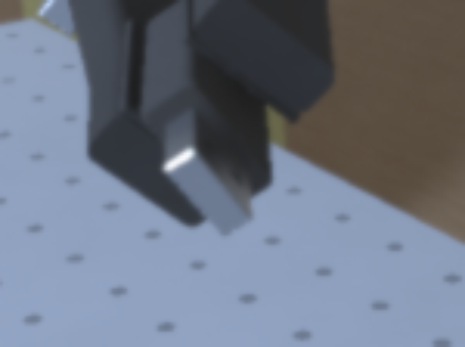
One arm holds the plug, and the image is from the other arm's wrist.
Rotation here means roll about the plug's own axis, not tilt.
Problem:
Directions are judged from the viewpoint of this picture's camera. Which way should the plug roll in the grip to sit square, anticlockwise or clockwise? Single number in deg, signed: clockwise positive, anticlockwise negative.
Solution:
-14
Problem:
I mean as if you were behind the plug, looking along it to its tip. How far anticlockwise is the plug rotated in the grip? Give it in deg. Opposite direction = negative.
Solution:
+14
